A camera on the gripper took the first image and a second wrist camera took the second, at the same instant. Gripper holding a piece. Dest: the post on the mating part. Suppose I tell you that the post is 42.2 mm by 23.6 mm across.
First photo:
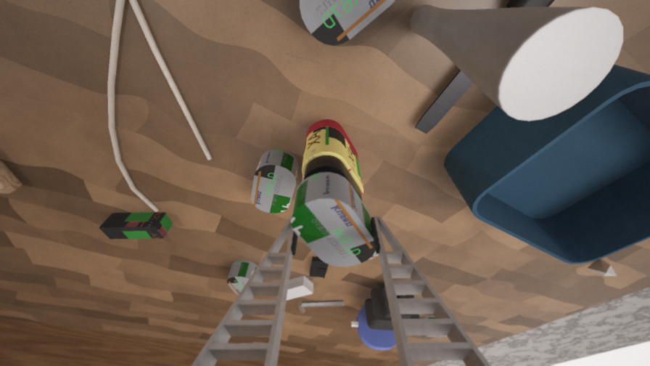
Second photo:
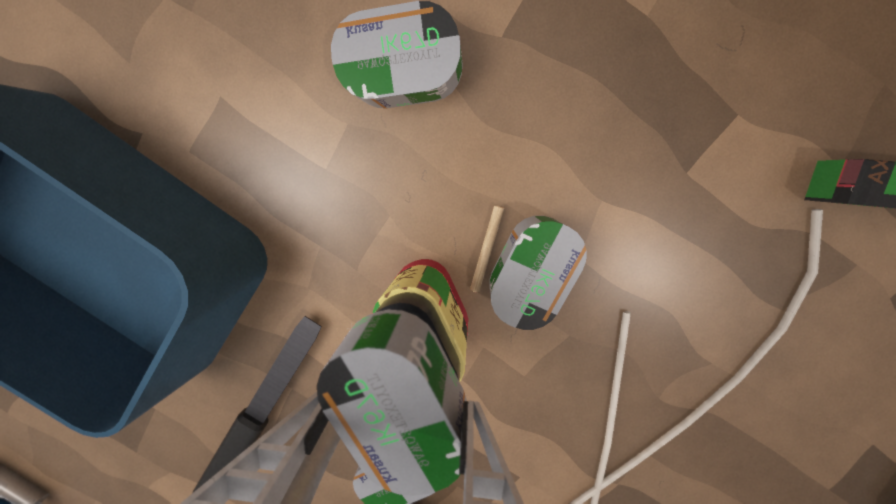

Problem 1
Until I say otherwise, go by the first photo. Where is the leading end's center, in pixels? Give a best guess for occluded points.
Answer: [334, 208]
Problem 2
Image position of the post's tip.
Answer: [334, 194]
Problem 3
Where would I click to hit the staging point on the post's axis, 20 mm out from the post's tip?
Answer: [335, 222]
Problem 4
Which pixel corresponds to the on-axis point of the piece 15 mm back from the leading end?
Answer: [335, 229]
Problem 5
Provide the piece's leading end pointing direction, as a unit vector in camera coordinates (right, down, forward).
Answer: [0.01, -0.58, 0.81]
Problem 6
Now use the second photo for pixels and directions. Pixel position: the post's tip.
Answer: [413, 358]
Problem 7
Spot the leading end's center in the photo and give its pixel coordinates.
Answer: [407, 376]
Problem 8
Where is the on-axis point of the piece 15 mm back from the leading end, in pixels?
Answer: [396, 413]
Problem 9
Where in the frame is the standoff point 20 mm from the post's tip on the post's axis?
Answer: [400, 397]
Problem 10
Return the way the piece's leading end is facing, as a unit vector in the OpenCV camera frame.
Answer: [0.08, -0.30, 0.95]
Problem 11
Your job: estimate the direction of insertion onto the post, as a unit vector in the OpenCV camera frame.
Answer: [0.08, -0.23, 0.97]
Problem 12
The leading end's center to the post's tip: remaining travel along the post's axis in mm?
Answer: 10.3 mm
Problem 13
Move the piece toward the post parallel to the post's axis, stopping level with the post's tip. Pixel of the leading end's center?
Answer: [413, 358]
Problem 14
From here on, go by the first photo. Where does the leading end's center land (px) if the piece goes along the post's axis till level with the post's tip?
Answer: [334, 194]
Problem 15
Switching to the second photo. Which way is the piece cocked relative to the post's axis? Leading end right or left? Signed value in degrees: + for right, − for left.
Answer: -1.3
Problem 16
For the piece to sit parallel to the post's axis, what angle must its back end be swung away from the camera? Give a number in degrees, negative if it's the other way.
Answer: -4.0
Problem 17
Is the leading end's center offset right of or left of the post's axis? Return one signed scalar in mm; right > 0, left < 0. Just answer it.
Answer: 0.0
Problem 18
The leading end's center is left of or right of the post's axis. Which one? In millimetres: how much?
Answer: 0.0 mm
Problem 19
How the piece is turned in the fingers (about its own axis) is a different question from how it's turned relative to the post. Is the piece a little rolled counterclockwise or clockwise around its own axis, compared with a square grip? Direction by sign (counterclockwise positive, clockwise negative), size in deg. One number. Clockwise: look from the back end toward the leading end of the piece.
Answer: +28.3
